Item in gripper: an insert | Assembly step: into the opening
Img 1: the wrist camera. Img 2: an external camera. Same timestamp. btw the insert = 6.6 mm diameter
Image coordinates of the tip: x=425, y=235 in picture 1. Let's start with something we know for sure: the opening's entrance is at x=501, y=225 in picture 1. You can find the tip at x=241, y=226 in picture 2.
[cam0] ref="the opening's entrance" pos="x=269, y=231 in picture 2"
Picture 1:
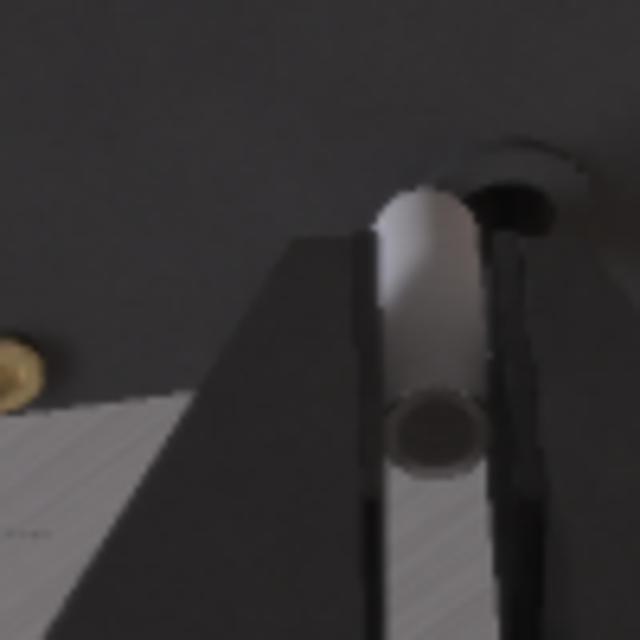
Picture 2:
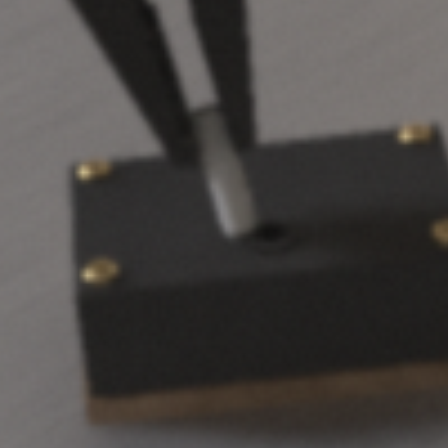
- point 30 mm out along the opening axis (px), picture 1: x=624, y=554
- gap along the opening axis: 1 mm
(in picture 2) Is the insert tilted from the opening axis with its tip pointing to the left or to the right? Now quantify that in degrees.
12° right
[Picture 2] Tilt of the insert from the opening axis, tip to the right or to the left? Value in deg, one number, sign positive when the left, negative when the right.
-12
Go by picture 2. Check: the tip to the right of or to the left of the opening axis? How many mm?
5 mm left
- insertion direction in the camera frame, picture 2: [0.09, 0.81, 0.58]
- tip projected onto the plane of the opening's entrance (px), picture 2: x=242, y=231
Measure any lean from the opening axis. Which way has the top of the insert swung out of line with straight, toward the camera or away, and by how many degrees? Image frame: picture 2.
Away from the camera, 13°
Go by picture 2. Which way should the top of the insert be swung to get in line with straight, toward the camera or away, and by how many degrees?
Toward the camera, 13°
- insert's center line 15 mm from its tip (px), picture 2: x=219, y=156
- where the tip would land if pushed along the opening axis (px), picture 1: x=421, y=224
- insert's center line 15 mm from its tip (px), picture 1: x=432, y=351
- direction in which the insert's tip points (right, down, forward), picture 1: [0.00, -0.49, 0.87]
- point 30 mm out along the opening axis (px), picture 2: x=259, y=96
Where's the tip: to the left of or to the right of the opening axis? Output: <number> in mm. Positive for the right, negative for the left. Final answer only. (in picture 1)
-5
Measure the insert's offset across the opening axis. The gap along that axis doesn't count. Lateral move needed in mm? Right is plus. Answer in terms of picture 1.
5 mm
